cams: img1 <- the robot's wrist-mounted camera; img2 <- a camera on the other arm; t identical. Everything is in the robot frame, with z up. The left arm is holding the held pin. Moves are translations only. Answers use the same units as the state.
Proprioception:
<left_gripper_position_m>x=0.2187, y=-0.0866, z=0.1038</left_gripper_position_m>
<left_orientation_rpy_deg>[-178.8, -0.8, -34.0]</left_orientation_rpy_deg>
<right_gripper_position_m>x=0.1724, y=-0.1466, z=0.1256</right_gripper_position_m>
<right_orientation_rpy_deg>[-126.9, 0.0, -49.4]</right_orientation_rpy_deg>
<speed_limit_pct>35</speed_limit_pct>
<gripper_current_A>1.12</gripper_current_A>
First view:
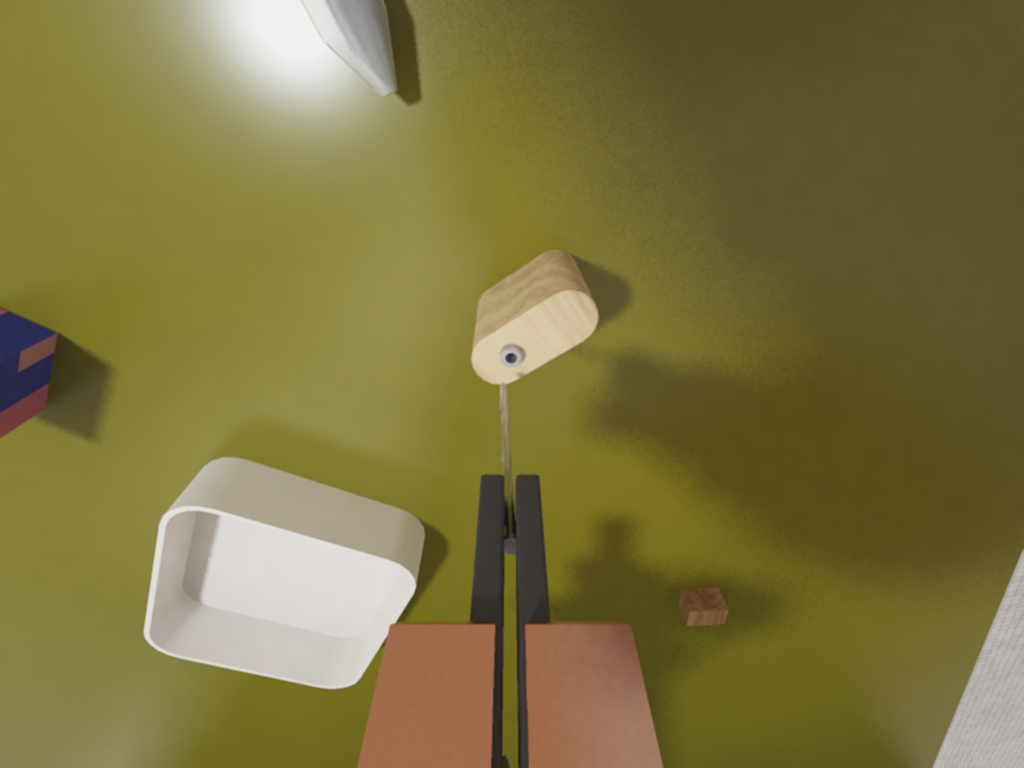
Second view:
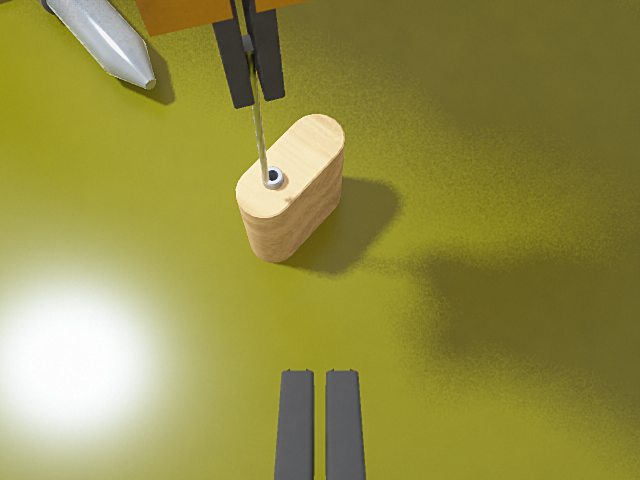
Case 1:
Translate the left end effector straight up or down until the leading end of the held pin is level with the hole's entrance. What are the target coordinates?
x=0.2187, y=-0.0866, z=0.0980
